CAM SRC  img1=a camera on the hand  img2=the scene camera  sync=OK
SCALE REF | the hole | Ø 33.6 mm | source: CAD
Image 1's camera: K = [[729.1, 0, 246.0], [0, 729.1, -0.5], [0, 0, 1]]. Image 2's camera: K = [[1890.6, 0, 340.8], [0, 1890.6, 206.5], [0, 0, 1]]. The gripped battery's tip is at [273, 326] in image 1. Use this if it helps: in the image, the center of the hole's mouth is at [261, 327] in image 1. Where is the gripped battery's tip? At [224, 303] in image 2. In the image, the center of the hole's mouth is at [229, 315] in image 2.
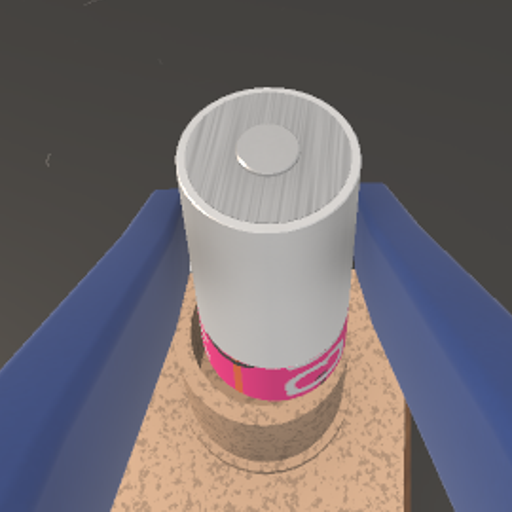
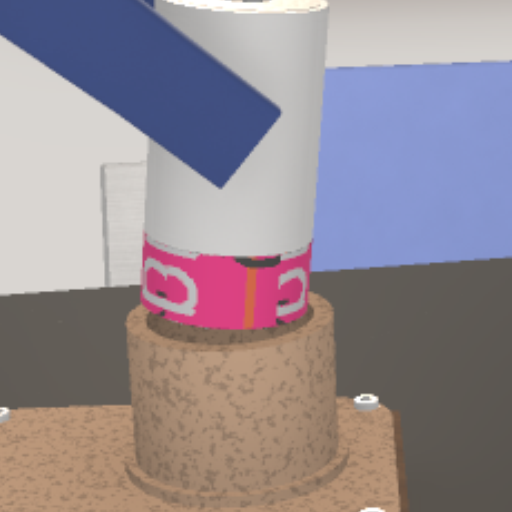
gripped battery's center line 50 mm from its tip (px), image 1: [269, 190]
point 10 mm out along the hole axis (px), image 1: [260, 309]
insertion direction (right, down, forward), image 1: [0.04, 0.71, 0.70]
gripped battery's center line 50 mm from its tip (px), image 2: [239, 54]
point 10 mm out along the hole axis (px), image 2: [227, 267]
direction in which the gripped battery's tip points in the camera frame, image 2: [-0.07, 0.96, 0.26]
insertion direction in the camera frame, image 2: [0.03, 0.96, 0.28]
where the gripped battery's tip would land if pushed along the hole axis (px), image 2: [224, 320]
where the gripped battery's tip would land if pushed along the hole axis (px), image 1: [274, 332]
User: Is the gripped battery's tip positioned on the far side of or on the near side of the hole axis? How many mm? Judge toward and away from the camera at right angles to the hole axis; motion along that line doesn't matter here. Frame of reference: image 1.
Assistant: near side, 1 mm
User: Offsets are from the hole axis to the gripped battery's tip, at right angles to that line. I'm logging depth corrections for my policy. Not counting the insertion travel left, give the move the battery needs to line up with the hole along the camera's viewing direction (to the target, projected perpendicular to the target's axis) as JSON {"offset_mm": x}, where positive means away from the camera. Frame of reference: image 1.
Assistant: {"offset_mm": 1}
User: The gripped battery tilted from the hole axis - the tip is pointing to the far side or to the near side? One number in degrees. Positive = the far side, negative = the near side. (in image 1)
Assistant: -6
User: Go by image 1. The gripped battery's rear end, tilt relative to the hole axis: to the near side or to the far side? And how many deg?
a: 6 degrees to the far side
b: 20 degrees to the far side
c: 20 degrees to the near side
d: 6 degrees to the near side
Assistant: a
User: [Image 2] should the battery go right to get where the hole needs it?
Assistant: yes
